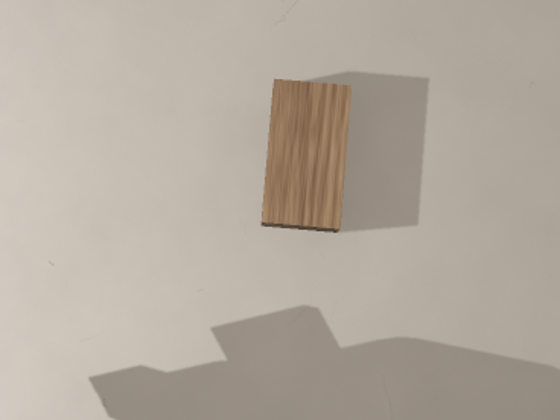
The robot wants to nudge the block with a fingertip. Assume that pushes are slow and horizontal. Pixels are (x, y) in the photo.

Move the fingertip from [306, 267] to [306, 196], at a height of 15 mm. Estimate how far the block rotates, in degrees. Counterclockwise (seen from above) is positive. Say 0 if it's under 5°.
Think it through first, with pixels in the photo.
In the photo, it goes mostly up.
The center of mass is at [305, 156].
The push's line passes through the center of mass.
Pushing up, through the center of mass, slides it with almost no turn.
Answer: 0
